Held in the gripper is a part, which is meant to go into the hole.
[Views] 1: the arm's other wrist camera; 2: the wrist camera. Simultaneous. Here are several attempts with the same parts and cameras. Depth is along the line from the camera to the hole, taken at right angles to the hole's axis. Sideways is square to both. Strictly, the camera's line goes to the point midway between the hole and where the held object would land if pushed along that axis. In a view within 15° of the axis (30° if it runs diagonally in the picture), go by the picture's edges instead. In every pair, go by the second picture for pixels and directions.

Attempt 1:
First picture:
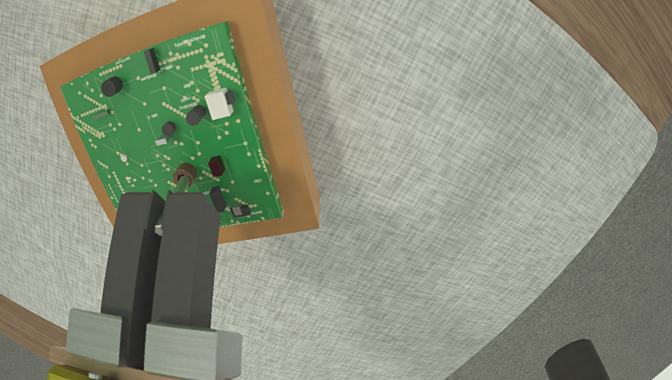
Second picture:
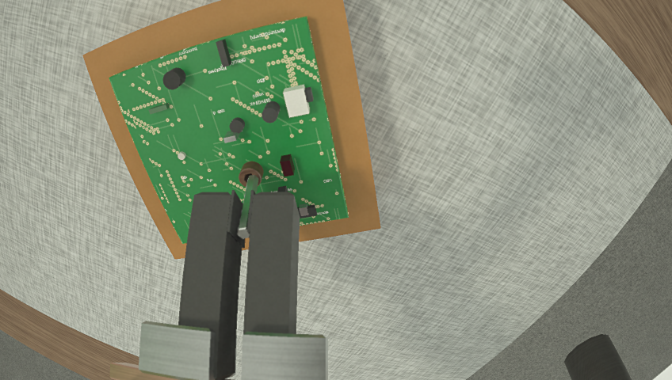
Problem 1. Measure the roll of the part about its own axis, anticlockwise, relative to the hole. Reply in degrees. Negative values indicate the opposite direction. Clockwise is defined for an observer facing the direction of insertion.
-3
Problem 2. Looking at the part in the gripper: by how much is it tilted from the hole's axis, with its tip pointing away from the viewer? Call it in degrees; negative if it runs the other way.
3
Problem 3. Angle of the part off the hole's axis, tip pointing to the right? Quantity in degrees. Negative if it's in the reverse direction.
-4
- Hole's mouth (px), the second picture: (249, 178)
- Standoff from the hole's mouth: 0 mm

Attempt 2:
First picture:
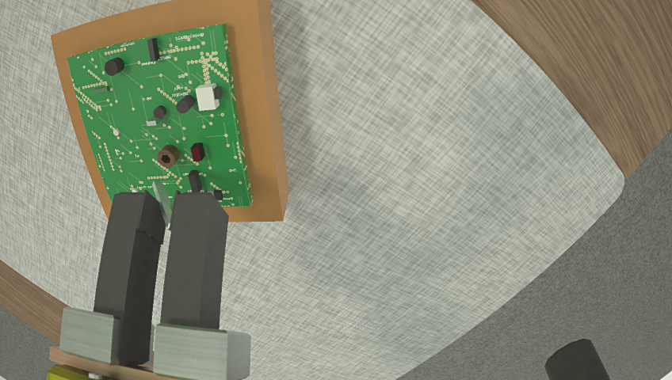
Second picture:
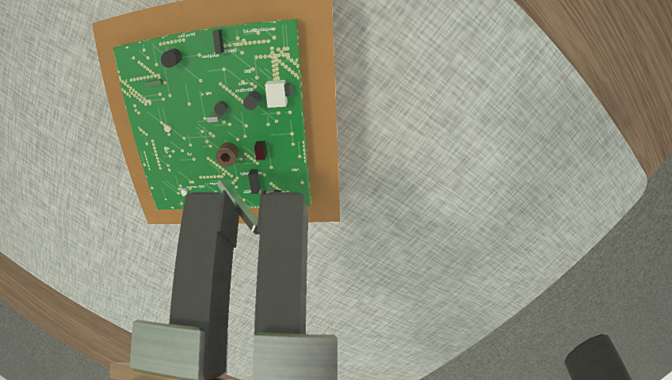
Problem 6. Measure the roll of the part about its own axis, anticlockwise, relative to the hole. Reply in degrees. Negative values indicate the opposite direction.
-4
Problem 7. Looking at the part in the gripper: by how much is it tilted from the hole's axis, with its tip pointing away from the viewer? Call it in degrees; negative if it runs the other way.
22
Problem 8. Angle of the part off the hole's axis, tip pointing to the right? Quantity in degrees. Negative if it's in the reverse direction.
-28
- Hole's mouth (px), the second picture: (225, 157)
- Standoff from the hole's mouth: 19 mm

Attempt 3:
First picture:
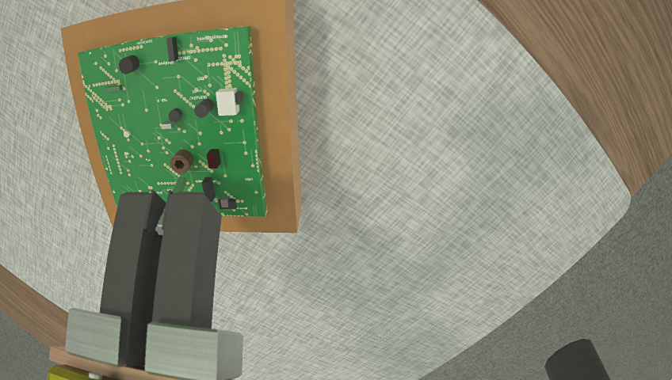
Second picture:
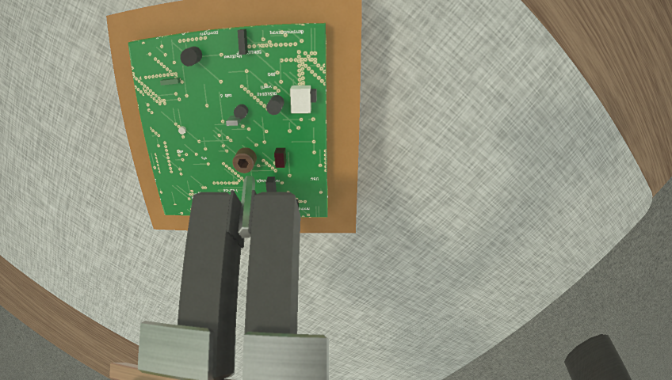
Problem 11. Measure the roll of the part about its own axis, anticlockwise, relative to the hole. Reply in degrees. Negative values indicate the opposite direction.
-10
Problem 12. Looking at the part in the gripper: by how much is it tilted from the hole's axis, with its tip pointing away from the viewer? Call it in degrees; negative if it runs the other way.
6
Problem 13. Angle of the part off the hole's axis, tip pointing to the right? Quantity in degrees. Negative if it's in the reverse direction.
-8
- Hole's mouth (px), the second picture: (242, 163)
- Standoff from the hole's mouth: 10 mm

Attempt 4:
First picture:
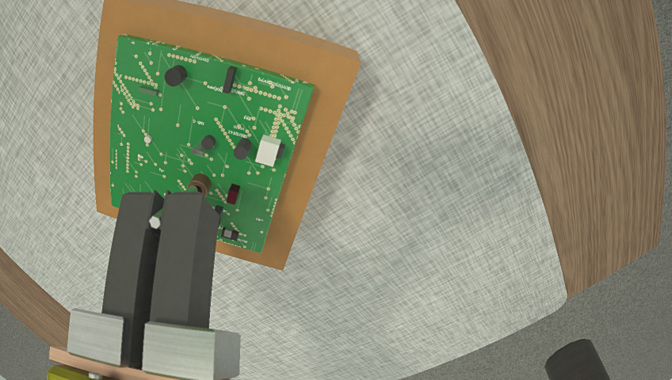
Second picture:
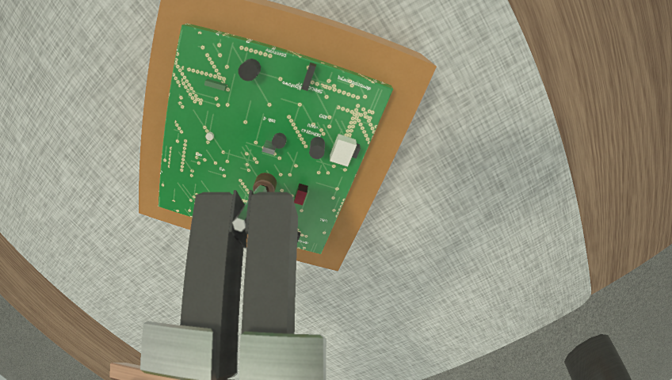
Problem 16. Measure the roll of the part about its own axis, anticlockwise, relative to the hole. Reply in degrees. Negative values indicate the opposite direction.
0
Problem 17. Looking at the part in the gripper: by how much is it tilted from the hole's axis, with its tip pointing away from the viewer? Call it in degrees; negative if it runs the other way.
14
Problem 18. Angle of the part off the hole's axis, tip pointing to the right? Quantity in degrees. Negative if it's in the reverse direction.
5
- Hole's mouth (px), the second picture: (263, 190)
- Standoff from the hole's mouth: 4 mm

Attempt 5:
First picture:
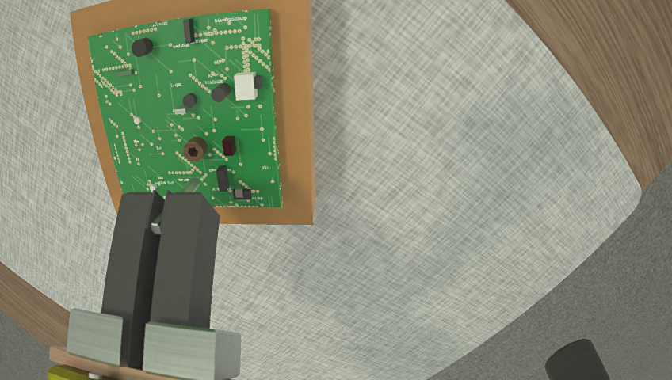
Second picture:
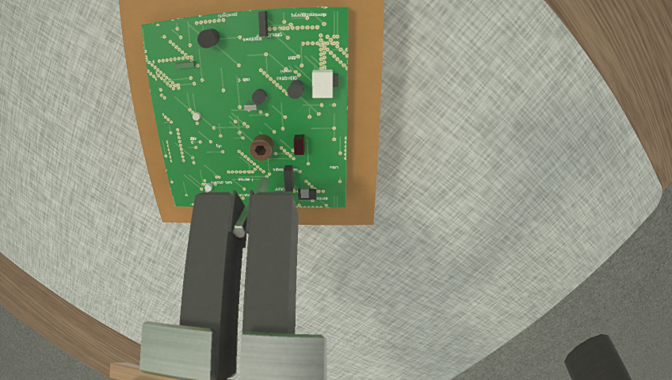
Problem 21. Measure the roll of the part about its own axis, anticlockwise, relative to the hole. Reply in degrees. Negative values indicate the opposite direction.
0
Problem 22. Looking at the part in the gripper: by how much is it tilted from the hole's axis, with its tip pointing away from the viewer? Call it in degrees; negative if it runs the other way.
1
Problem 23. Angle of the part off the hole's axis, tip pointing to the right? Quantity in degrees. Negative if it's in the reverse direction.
4
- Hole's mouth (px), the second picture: (260, 150)
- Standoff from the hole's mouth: 8 mm
